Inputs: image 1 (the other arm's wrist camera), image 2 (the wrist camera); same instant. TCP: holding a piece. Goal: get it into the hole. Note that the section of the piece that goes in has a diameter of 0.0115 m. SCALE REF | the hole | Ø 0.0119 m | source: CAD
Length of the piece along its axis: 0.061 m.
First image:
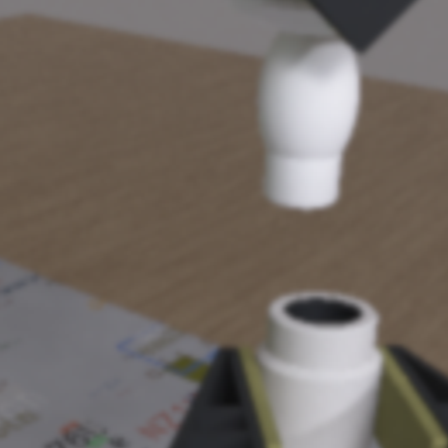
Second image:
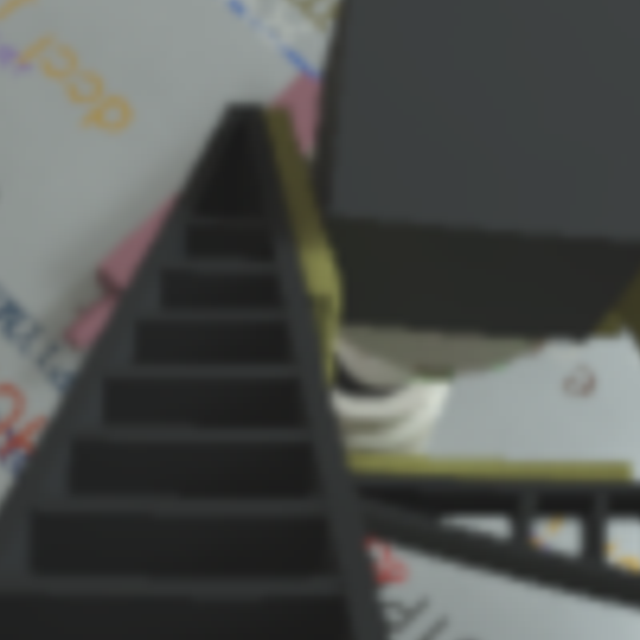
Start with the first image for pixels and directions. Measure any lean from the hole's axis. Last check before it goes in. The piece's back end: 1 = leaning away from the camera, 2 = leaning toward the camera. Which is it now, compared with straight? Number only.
2
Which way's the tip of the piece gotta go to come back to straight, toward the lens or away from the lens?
Toward
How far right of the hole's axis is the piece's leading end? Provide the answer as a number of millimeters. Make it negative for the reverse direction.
-5
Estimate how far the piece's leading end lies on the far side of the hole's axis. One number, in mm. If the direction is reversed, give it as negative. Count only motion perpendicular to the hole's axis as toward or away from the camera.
-2
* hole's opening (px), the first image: (323, 311)
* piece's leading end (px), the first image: (299, 196)
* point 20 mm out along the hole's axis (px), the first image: (332, 193)
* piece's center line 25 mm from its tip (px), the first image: (312, 38)
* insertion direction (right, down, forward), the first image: [-0.03, 1.00, 0.07]
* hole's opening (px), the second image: (367, 348)
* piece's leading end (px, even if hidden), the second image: (388, 339)
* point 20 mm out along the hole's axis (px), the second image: (382, 290)
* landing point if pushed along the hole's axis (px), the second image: (373, 392)
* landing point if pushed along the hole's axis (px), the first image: (291, 313)
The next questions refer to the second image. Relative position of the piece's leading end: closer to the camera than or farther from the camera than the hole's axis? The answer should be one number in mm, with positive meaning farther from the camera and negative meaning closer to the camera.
-5
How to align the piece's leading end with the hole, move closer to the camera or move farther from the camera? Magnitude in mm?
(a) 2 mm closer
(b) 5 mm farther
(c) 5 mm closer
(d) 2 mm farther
b
